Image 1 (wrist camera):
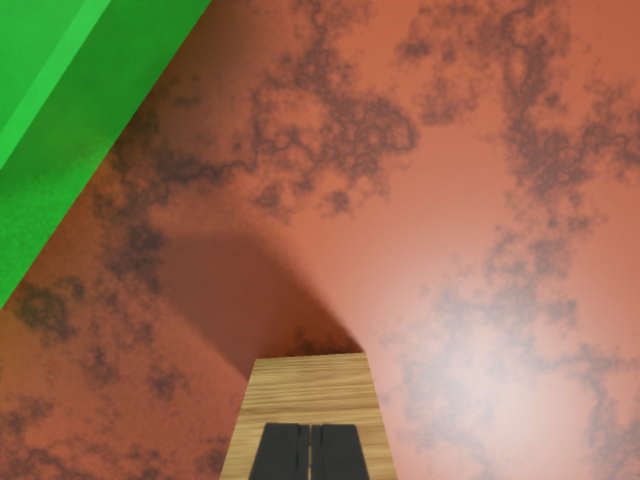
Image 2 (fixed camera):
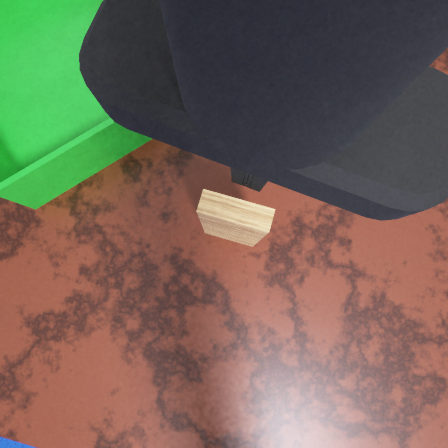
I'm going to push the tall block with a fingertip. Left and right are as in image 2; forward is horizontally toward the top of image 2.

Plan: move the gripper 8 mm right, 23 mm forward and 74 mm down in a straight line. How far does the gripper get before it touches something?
All the way
